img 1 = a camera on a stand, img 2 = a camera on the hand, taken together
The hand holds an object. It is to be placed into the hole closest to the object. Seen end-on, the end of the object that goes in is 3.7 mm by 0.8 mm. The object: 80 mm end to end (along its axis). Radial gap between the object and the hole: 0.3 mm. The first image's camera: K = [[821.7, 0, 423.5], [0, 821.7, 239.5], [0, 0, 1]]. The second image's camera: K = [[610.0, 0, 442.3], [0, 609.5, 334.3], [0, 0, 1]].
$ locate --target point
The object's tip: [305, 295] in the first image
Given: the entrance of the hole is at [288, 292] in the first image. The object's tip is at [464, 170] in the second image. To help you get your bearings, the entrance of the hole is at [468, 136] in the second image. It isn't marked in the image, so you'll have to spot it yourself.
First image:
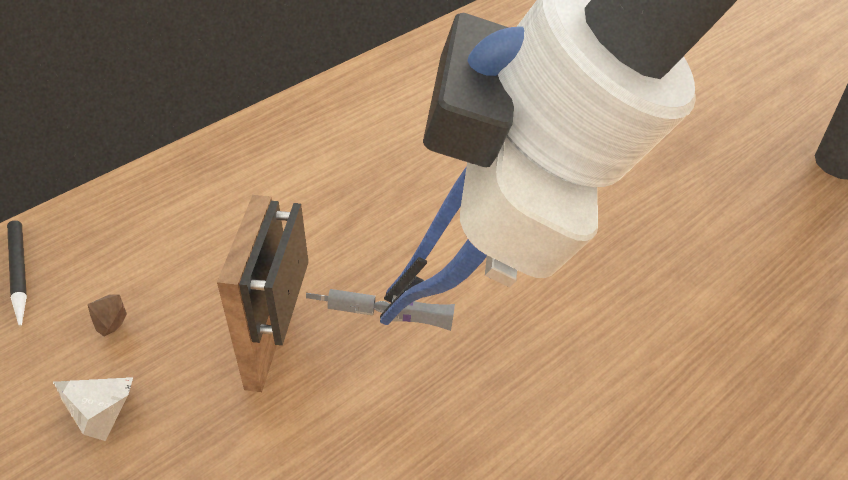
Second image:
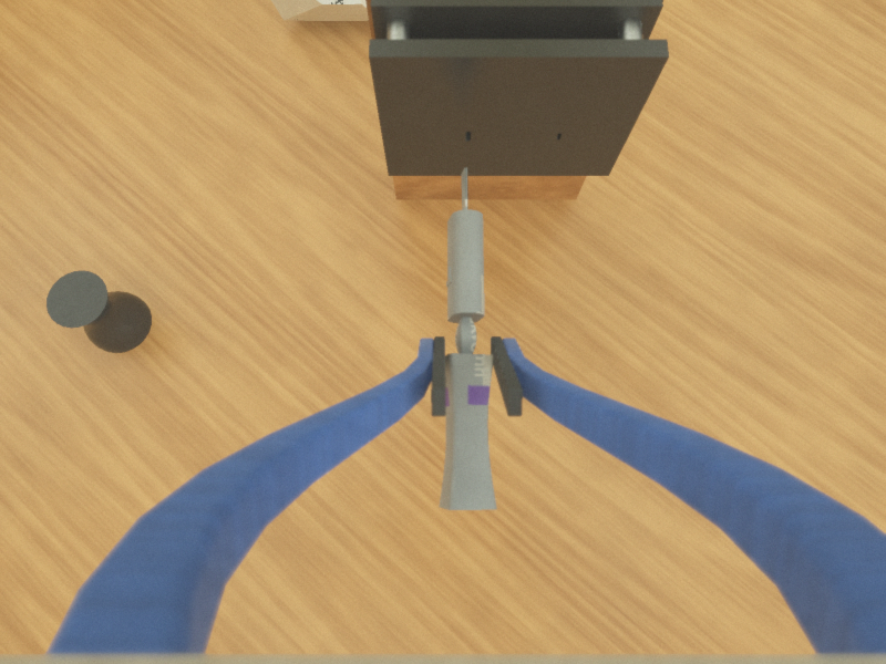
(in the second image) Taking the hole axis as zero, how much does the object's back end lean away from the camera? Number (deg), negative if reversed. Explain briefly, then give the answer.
If it were straight, the object would be seen about 60° from end-on
It's seen about 63° from end-on
Its back end leans 63 - 60 = 3° further from the camera, so its tip points nearer to the camera
Final answer: 3
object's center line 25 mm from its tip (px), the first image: [351, 302]
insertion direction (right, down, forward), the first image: [-0.99, -0.10, 0.08]
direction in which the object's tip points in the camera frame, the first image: [-0.99, -0.15, 0.03]
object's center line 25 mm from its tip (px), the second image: [465, 268]
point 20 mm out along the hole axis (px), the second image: [469, 209]
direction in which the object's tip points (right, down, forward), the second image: [0.00, -0.98, 0.20]
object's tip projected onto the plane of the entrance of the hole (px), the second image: [464, 135]
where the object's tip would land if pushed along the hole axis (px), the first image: [288, 293]
